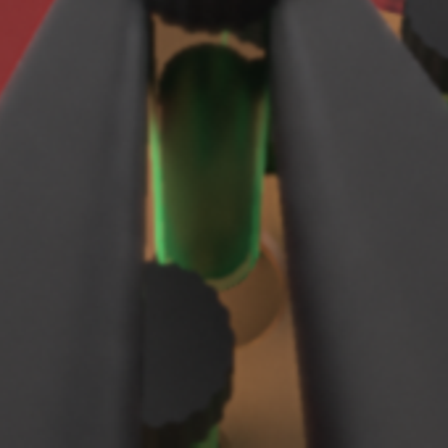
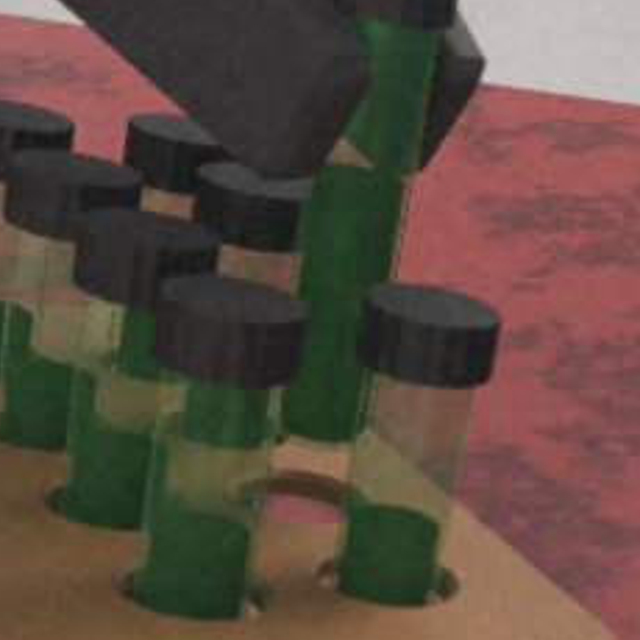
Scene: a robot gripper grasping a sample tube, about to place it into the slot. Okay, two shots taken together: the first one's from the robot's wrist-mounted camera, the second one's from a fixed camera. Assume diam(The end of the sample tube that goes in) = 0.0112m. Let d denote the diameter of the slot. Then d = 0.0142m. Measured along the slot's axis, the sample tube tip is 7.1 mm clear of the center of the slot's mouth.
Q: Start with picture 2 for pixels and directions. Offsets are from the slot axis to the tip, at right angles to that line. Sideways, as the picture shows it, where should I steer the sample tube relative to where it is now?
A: Further left

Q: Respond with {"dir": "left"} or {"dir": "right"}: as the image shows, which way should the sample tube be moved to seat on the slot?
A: {"dir": "left"}

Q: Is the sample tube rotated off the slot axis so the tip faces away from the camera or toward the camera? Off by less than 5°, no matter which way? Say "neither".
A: neither
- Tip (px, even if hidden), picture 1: [207, 245]
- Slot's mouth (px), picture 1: [219, 280]
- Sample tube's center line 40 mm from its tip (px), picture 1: [209, 18]
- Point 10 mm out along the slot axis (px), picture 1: [220, 234]
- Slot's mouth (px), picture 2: [299, 495]
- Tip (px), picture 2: [319, 435]
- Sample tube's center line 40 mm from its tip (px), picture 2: [375, 80]
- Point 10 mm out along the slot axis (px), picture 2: [313, 412]
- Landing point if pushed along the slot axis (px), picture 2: [309, 494]
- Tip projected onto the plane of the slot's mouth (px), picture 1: [207, 278]
